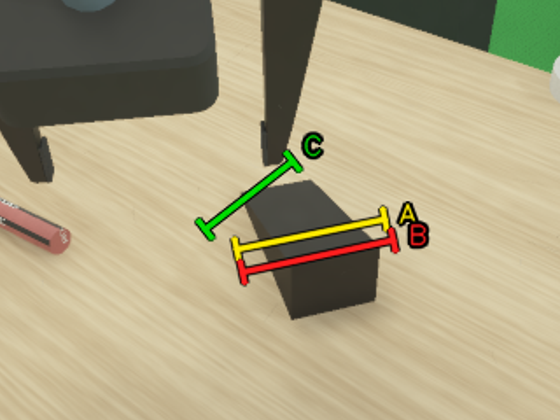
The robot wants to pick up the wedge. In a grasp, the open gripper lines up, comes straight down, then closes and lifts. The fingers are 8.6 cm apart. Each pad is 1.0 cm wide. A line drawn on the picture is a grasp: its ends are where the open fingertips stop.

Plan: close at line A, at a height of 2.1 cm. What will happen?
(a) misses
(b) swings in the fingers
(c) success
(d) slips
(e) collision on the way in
c
